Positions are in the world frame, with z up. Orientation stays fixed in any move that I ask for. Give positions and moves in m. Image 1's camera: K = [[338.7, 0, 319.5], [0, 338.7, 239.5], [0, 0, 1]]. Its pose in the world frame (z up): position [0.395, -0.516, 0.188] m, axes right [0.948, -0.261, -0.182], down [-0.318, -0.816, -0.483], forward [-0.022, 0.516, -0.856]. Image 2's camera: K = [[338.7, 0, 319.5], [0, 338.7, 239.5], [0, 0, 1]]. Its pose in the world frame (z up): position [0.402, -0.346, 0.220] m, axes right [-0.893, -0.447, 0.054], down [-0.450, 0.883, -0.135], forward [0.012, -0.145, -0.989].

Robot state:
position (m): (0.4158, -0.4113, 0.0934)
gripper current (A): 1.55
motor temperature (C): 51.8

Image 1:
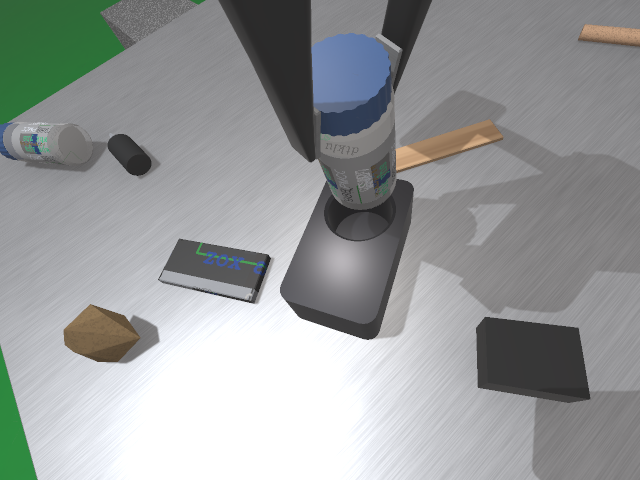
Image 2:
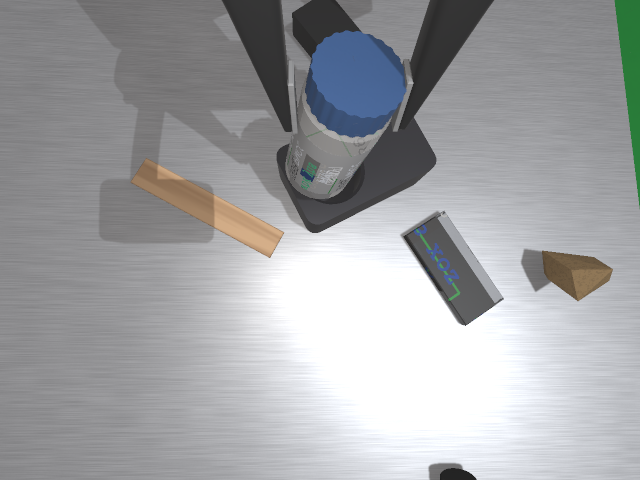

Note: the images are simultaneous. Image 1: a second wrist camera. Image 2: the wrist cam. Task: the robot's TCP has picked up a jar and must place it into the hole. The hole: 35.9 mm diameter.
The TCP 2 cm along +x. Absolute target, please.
(0.4358, -0.4113, 0.0934)
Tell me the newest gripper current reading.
1.55 A
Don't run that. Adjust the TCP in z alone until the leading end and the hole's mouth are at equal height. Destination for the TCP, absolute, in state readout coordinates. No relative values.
(0.4158, -0.4113, 0.0801)
